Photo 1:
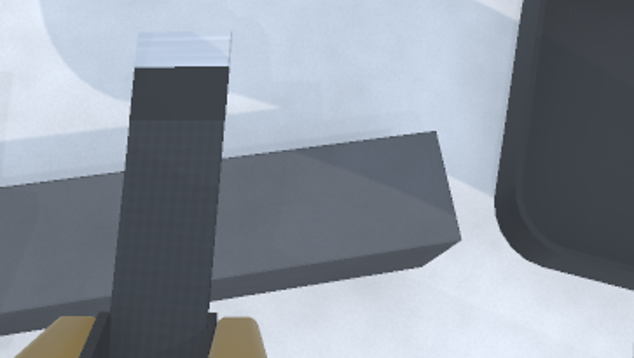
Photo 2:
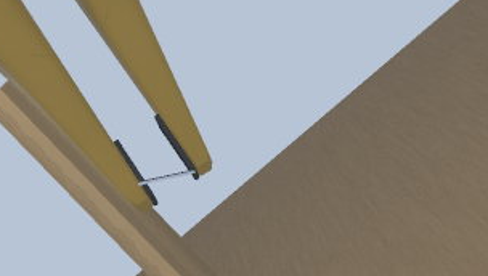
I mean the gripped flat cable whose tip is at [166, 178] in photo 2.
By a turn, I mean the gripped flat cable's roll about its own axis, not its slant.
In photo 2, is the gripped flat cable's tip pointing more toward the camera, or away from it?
toward
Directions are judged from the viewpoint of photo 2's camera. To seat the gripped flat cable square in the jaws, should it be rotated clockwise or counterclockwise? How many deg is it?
counterclockwise, 20°
